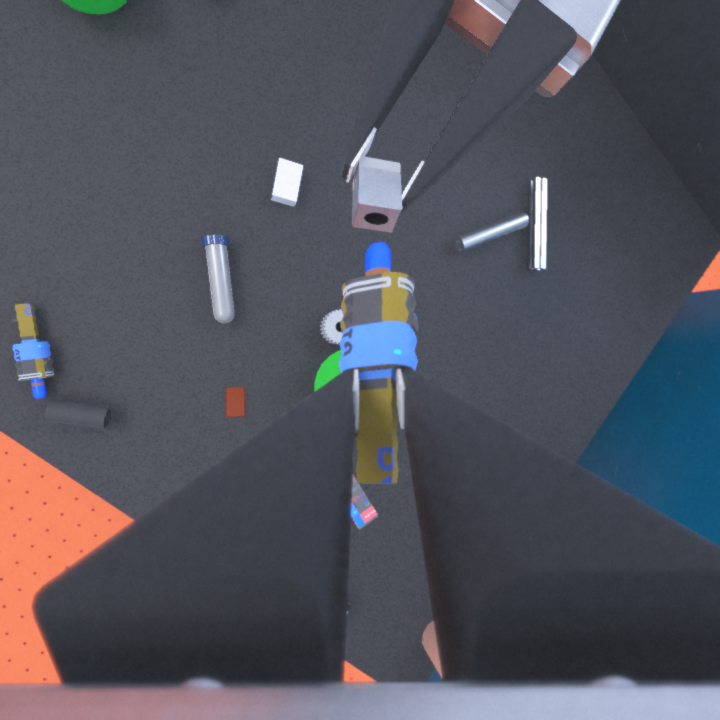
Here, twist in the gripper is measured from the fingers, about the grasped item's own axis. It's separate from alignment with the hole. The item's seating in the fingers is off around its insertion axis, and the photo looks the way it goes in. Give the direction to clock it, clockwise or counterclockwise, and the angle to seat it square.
clockwise, 20°

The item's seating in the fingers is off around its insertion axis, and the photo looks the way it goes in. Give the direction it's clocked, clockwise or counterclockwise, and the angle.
counterclockwise, 20°

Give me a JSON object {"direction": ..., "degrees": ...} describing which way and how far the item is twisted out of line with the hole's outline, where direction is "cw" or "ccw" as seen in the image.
{"direction": "ccw", "degrees": 33}

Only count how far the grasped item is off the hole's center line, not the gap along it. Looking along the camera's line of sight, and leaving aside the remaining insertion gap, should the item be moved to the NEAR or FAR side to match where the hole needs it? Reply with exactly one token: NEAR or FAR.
FAR

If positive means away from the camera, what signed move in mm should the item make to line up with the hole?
+1 mm

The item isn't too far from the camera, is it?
No, it isn't.

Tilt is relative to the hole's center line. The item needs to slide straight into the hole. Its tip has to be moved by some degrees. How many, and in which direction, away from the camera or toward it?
3 degrees, away from the camera.

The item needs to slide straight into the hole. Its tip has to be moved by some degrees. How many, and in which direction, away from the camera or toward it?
3 degrees, away from the camera.
